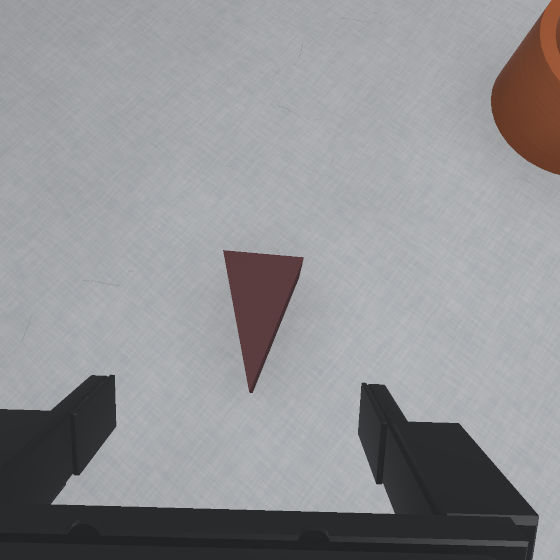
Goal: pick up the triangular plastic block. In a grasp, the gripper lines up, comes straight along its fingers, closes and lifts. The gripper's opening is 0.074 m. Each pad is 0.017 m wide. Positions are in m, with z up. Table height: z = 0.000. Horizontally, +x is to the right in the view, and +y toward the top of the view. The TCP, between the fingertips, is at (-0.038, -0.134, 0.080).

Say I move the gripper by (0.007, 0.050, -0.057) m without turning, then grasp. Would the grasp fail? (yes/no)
no

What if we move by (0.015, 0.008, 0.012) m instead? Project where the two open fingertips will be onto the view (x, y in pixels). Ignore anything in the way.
(158, 371) and (420, 379)

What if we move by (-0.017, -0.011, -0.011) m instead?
(70, 436) and (300, 443)

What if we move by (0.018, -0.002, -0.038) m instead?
(195, 403) and (384, 409)

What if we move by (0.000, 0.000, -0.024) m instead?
(141, 399) and (346, 406)

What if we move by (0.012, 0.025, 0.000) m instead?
(161, 319) and (391, 326)

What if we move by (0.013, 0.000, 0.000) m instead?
(159, 399) and (401, 407)
